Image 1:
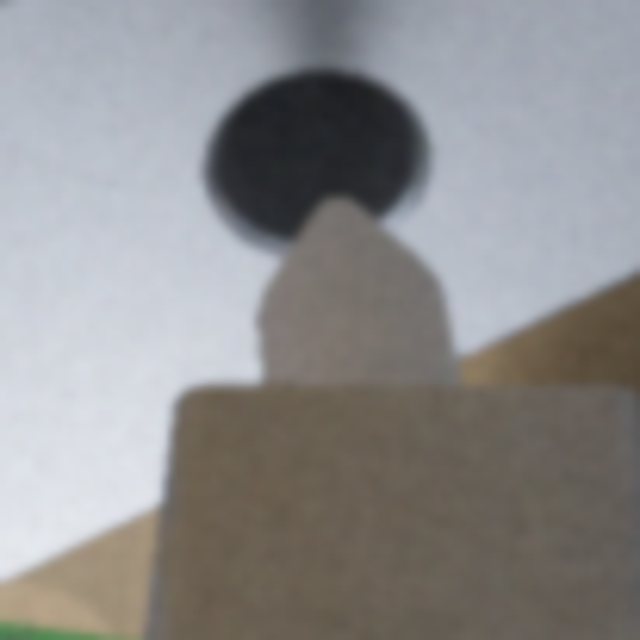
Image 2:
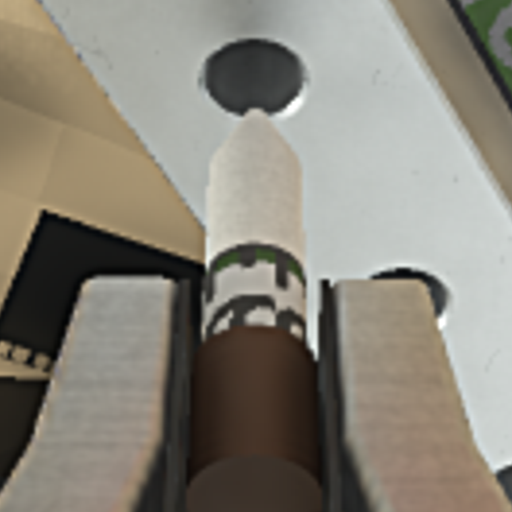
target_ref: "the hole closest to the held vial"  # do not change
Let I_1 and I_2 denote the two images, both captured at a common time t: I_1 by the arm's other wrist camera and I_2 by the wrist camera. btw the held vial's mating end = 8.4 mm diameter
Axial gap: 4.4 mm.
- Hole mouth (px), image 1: (317, 165)
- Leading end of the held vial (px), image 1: (337, 216)
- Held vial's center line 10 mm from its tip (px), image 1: (357, 351)
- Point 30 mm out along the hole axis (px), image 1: (377, 602)
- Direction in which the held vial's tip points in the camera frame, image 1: [-0.10, -0.41, 0.91]
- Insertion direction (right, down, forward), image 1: [-0.10, -0.42, 0.90]
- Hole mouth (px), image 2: (254, 82)
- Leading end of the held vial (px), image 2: (255, 117)
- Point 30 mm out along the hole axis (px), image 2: (251, 316)
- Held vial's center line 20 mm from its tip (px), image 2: (255, 272)
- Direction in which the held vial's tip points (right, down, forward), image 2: [0.00, -0.51, 0.86]
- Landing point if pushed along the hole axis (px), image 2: (255, 87)
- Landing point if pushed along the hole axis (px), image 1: (329, 161)

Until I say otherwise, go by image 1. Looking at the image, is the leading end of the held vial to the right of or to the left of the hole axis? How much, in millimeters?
1 mm right

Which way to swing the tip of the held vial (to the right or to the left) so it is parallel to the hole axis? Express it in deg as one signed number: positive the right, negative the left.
0

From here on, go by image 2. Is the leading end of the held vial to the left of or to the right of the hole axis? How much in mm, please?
0 mm

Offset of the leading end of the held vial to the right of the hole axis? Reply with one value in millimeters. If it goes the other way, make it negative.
0
